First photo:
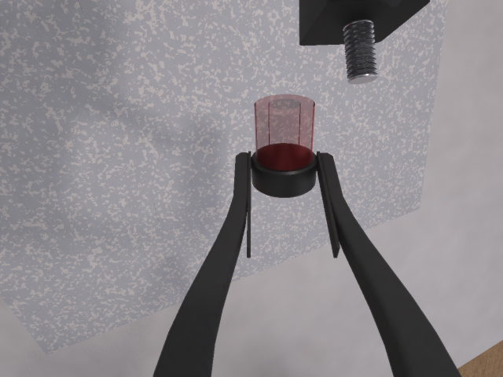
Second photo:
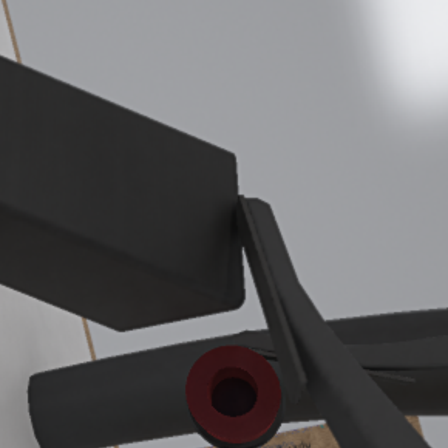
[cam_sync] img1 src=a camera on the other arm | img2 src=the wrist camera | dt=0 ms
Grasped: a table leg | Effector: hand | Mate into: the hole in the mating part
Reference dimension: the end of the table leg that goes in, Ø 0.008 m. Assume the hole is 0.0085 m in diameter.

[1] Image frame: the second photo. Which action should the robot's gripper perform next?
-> Tilt the table leg's rear end 32° to the right and 2° toward the bottom of the picture, pivoting on its tip. Move the table leg 21.3 mm toward the bottom of the picture. Then push it straight in.
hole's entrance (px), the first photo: (284, 103)
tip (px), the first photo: (362, 80)
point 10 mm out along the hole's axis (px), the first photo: (284, 64)
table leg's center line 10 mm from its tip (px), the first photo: (359, 42)
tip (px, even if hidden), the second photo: (223, 265)
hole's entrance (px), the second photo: (232, 391)
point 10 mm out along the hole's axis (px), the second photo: (230, 384)
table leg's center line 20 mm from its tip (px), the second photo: (150, 236)
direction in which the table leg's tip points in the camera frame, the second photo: [0.72, 0.25, 0.65]
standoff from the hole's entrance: 4.3 mm
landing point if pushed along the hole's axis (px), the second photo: (224, 272)
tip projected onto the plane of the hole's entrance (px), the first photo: (360, 96)

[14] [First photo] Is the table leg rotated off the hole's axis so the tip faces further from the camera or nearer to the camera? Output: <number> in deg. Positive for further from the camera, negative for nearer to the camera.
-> -31

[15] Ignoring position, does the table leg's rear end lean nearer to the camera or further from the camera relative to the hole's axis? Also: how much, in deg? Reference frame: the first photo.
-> 31° further
